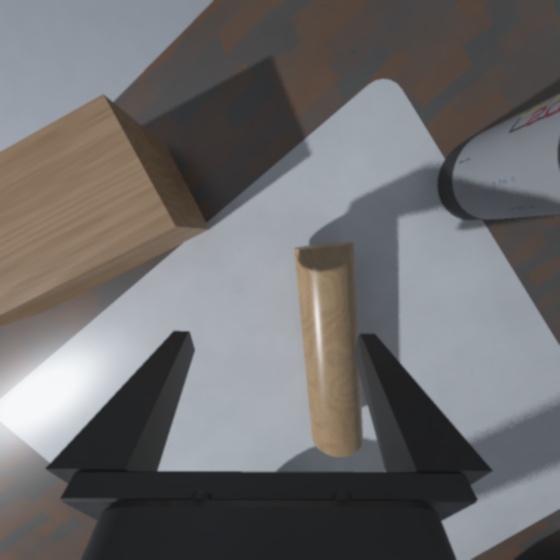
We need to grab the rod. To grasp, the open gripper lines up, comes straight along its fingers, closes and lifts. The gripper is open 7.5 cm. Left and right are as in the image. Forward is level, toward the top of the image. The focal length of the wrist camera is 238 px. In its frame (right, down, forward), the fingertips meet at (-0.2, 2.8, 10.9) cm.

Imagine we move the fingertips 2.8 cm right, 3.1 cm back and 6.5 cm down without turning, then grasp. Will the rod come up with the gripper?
Yes

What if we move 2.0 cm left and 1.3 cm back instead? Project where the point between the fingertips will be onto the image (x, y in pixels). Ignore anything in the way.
(231, 367)

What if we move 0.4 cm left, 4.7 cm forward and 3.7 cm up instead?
(259, 238)

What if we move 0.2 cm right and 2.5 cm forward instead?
(278, 287)

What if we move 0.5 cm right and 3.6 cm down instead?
(283, 315)

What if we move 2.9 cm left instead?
(212, 341)

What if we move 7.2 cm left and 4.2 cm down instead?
(159, 312)

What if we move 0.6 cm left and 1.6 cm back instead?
(263, 374)
